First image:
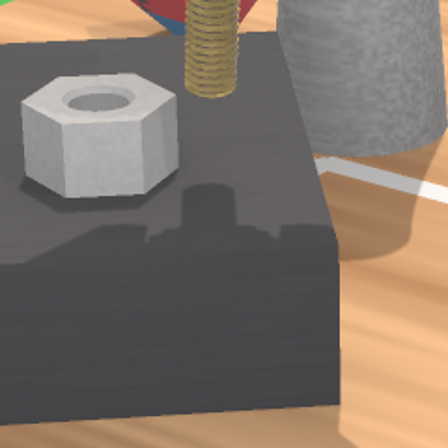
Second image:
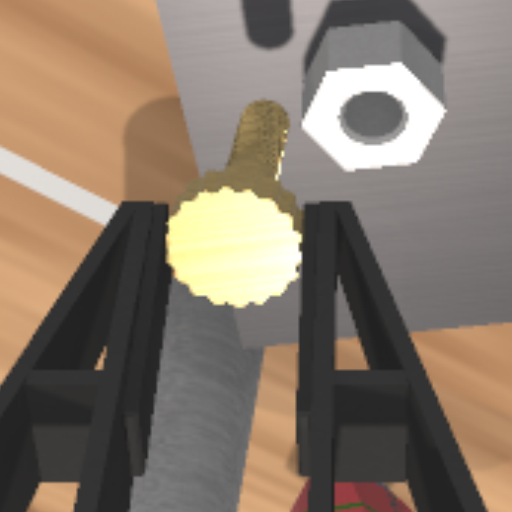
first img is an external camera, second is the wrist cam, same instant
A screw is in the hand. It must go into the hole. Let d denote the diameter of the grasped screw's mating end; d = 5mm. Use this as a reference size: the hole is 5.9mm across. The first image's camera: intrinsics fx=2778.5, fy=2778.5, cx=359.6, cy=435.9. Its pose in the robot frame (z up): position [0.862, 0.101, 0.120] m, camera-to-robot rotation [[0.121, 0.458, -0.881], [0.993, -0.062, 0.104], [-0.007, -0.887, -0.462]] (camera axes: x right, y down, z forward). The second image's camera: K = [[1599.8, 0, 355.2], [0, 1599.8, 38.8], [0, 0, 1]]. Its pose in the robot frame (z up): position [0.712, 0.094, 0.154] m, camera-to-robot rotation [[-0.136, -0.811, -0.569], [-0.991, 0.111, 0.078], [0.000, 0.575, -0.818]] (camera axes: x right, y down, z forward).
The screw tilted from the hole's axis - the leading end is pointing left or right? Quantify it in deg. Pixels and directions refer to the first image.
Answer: left, 3°

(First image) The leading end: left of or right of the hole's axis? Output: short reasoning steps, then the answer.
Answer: Leading end at (210, 85), hole at (98, 98)
Gap along the axis ≈ 1.5 mm
Pushed straight in, it lands at (210, 101)
Its miss has a component of 112.0 px right
Scale that way ≈ 10.7 px/mm
Offset = 112.0 / 10.7 = 10.5 mm
Answer: right

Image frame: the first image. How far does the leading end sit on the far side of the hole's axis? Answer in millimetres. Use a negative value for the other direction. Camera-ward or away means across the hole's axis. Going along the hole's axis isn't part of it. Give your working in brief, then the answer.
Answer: The first image: leading end at (210, 85), hole at (98, 98)
The second image: leading end at (265, 120), hole at (373, 118)
Let g be the gap along the axis, d the offset away from the first image's camera, and s the offset to the right in the first image
s ≈ 10.5 mm
In the first image it looks 0.7 mm out along the axis: 0.94 g + 0.35 d - 0.01 s = 0.7
In the second image it looks 0.1 mm out along the axis: 0.61 g + 0.79 d + 0.06 s = 0.1
Solving: g = 1.6 mm, d = -1.9 mm
Answer: -1.9

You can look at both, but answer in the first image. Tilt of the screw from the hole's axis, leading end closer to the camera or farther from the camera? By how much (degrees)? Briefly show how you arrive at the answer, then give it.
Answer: If it were straight, the screw would be seen about 70° from end-on
It's seen about 60° from end-on
Its tail end leans 70 - 60 = 10° closer to the camera, so its leading end points farther from the camera
Answer: farther, 10°

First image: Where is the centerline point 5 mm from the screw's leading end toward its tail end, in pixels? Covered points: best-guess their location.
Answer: (212, 38)

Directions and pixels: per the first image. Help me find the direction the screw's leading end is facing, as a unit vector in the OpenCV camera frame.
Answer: [-0.06, 0.80, 0.60]

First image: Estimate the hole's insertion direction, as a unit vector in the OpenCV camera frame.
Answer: [0.01, 0.89, 0.46]

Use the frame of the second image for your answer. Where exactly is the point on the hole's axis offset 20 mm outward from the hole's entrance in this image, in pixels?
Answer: (375, 256)

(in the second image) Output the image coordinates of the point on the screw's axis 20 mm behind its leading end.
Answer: (237, 231)

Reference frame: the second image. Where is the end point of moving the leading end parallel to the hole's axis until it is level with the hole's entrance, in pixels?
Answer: (266, 110)

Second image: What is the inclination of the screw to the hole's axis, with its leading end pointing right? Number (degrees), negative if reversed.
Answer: +4

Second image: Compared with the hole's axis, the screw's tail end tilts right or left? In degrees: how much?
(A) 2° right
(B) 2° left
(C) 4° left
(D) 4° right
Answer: C

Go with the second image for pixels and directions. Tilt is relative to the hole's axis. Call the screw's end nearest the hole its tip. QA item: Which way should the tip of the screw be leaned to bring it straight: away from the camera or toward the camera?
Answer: The tip should be leaned 9° toward the camera.
